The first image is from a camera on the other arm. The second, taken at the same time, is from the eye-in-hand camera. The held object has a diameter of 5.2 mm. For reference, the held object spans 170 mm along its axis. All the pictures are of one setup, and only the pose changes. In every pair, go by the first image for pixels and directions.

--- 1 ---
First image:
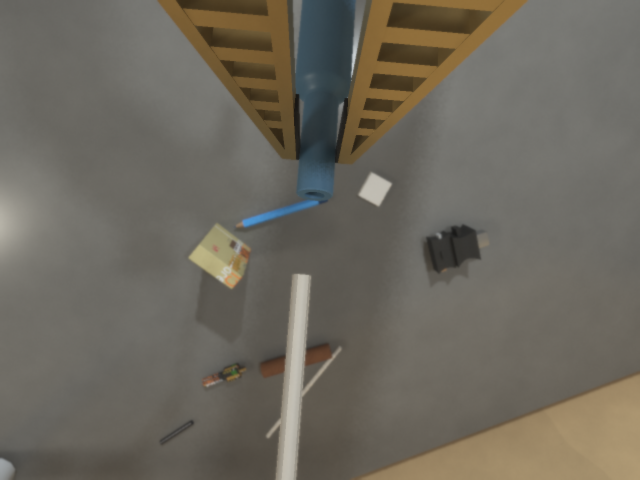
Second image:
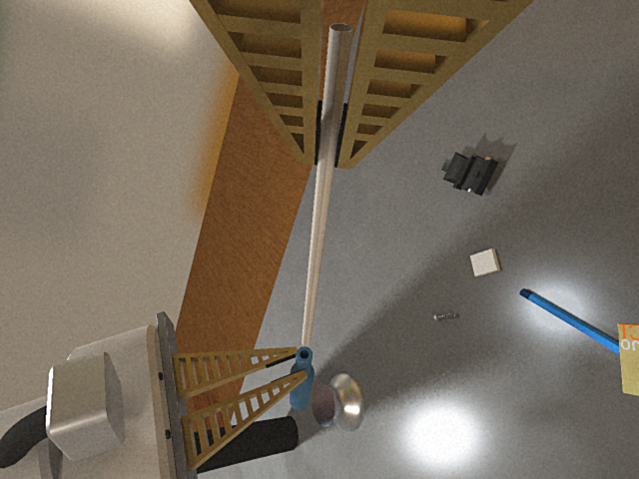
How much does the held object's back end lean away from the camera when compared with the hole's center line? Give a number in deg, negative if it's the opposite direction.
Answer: 0
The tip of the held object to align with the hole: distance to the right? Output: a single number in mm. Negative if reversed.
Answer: 2
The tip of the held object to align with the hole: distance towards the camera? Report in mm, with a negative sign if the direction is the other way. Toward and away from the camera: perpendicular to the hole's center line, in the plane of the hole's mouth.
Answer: -1
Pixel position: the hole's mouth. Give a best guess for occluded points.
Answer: [314, 195]
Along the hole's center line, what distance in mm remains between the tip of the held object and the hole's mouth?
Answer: 24 mm

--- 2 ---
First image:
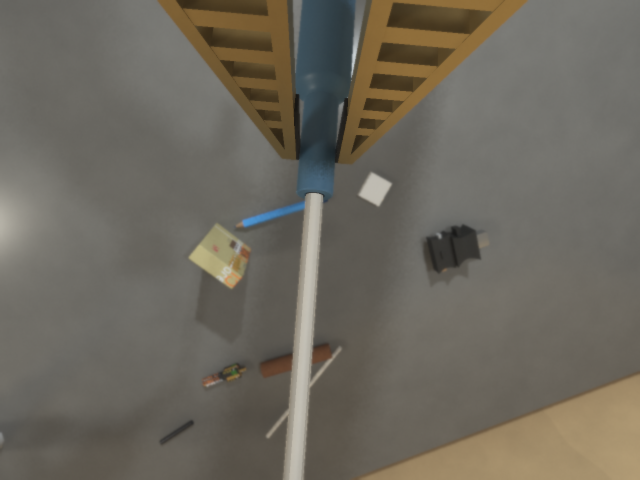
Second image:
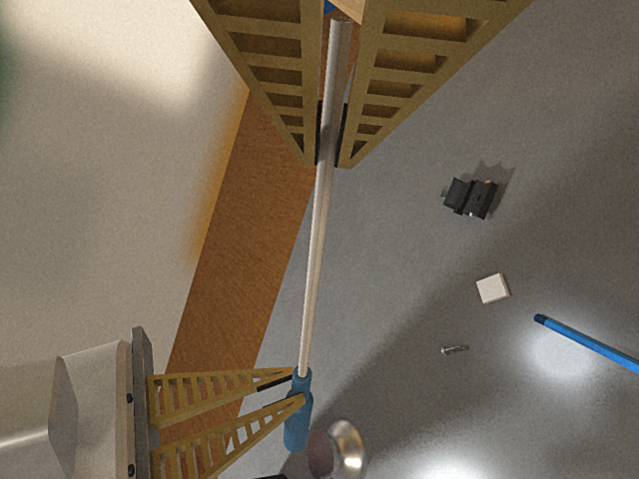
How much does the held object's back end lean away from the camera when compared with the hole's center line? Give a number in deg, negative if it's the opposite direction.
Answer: 0
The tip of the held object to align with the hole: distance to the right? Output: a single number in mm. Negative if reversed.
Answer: 0
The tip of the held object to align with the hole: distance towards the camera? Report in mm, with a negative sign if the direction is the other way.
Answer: 0
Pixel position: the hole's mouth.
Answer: [314, 195]
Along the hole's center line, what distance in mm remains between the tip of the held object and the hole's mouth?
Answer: 0 mm

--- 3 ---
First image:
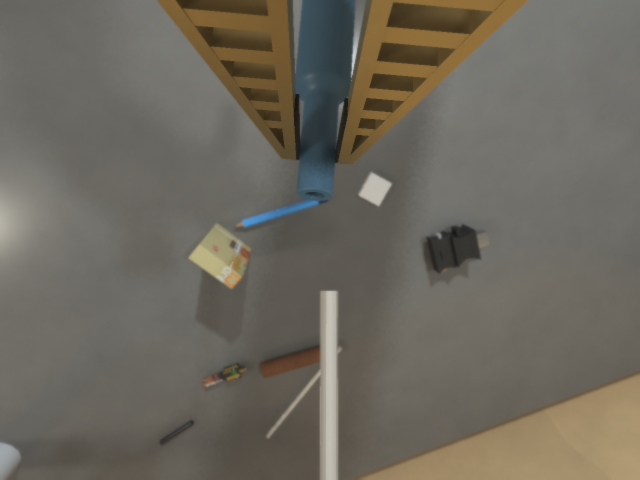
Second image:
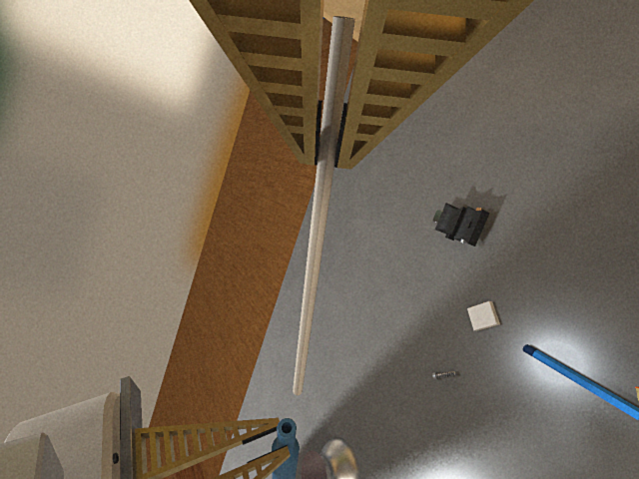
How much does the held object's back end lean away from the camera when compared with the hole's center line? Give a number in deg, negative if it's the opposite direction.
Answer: 3
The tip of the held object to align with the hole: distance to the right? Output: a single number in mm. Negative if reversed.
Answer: -6
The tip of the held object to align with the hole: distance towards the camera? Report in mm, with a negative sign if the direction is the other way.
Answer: 8
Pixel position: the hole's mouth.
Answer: [314, 195]
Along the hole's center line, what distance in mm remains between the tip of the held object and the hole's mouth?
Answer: 28 mm
